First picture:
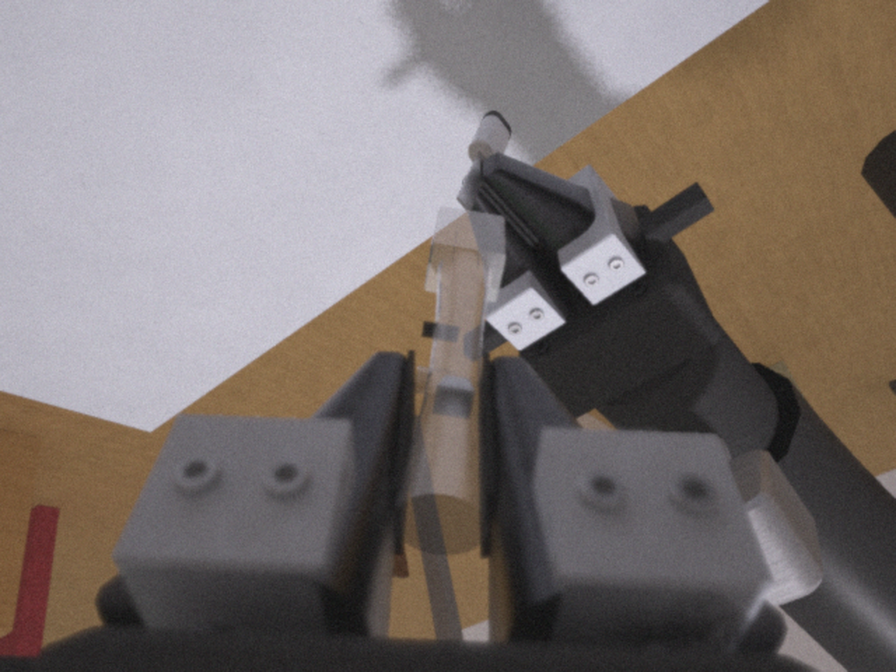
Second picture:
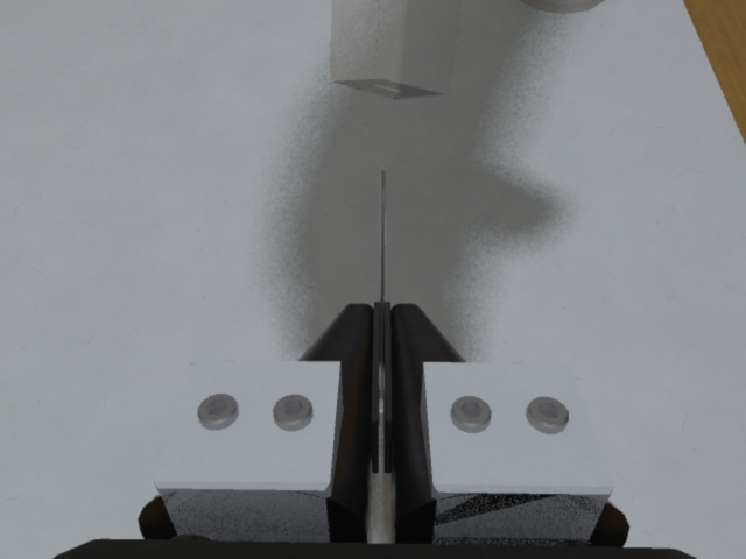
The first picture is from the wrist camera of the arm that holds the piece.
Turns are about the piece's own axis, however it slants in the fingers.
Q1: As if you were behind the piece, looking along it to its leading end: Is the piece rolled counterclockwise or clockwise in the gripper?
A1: clockwise
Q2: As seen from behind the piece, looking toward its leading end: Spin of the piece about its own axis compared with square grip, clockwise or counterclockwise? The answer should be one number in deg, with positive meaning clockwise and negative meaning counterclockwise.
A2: 7
